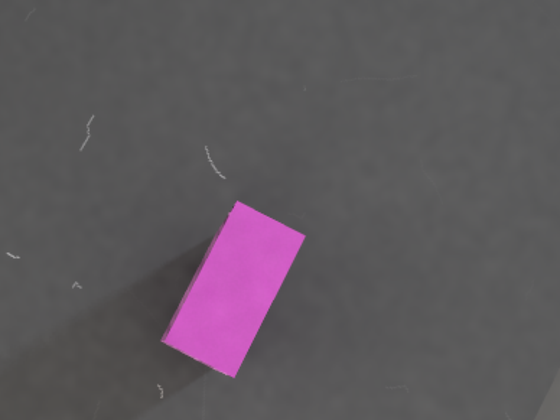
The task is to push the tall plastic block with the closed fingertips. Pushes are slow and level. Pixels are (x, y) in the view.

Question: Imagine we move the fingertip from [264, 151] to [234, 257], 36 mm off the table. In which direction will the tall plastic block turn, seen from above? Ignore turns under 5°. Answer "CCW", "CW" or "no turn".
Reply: no turn
